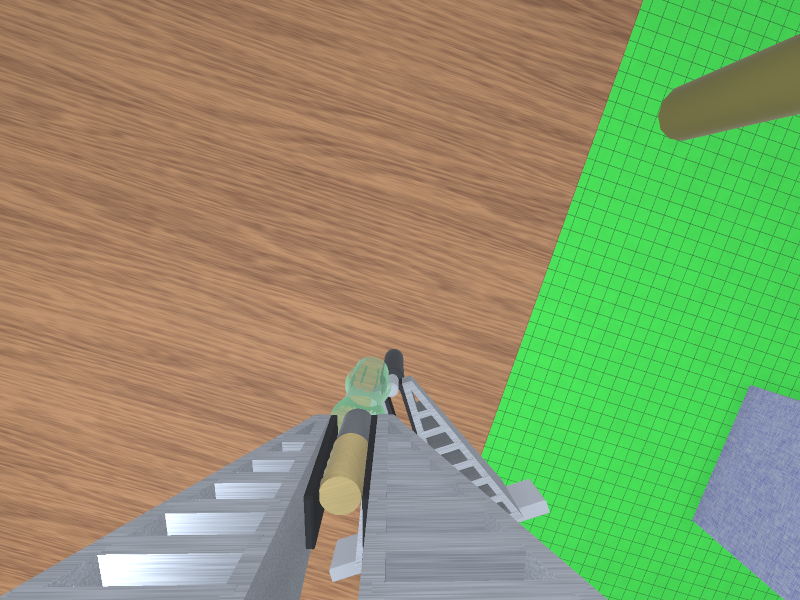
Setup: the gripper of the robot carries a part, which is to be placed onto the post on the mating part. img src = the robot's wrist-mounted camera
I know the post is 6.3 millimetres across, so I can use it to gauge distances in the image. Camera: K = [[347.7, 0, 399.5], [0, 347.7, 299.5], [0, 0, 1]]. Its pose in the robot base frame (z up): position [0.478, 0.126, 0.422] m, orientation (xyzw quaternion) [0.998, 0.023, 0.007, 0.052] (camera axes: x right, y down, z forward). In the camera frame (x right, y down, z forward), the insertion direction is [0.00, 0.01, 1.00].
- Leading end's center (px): (371, 372)
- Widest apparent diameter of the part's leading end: 34 px
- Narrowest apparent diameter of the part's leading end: 32 px
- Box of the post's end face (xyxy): [386, 385, 396, 395]
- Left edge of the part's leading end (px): (354, 372)
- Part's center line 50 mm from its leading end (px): (355, 434)
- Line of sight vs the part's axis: 20.9 deg
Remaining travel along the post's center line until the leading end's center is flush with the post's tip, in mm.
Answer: Unclear when looking along the axis: probably 1 to 18 mm. A look from the side would settle it.
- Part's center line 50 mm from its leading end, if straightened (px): (357, 408)
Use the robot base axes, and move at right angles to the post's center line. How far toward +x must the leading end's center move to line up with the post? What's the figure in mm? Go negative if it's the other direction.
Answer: 9
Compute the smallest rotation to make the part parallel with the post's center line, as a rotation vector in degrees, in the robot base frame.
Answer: [-9, 0, 0]
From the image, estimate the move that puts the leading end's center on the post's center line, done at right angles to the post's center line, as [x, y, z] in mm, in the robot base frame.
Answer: [8.6, -8.3, 1.0]
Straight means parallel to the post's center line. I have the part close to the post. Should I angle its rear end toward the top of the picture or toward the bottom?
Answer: Top
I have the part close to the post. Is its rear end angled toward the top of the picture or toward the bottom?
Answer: Bottom
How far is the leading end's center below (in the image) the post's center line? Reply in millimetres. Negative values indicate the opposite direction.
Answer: -9
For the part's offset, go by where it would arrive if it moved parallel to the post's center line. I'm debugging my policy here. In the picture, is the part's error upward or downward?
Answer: Upward
